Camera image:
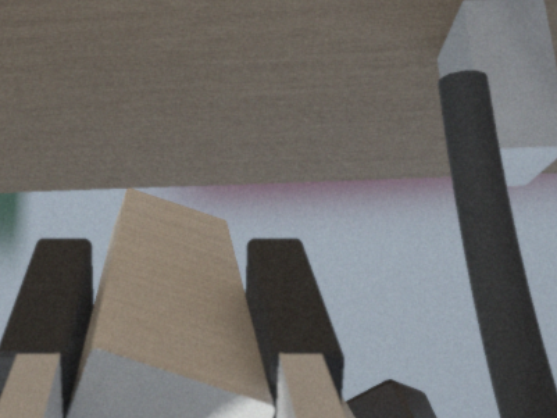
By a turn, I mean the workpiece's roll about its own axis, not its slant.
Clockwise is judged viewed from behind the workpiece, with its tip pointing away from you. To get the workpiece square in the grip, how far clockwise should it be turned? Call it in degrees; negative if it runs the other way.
-19
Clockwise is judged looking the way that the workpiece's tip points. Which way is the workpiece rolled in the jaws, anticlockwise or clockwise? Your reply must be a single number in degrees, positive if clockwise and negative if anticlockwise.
19
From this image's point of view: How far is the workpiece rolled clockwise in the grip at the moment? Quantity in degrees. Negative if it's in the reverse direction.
19
